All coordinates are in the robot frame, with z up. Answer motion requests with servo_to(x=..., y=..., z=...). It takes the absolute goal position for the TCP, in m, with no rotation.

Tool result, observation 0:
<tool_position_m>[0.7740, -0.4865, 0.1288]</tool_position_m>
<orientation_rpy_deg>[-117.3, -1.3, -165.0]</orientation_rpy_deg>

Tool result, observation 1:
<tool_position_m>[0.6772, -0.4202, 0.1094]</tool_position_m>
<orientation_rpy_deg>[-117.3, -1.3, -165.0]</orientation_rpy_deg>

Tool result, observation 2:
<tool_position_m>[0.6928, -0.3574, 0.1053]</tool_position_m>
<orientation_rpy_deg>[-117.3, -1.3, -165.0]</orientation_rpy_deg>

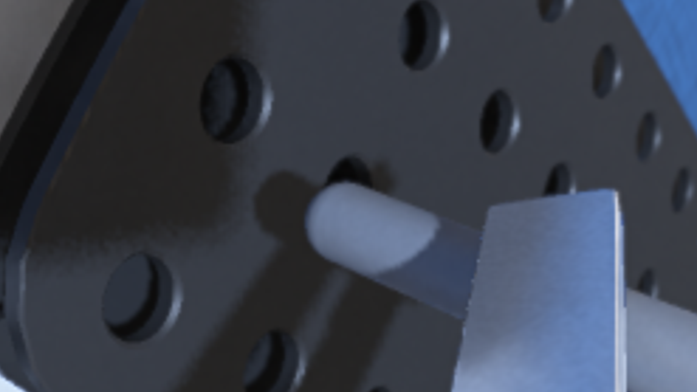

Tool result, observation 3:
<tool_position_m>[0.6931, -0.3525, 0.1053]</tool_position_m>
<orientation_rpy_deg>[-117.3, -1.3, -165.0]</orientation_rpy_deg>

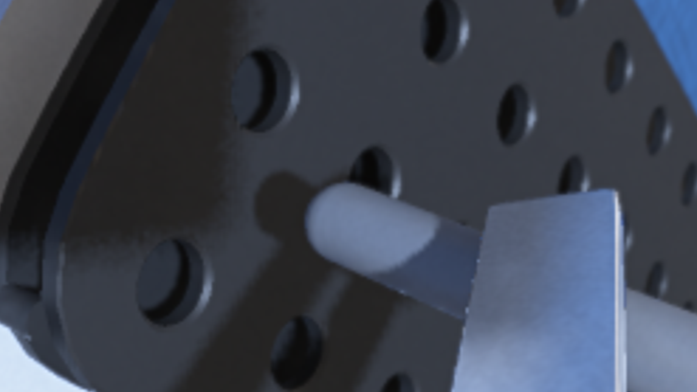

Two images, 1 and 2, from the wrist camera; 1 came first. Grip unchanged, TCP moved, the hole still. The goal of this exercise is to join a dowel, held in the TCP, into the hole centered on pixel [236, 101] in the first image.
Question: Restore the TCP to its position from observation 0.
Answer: servo_to(x=0.7740, y=-0.4865, z=0.1288)
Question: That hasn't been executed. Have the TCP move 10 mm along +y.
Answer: servo_to(x=0.6931, y=-0.3425, z=0.1053)
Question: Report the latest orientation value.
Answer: [-117.3, -1.3, -165.0]
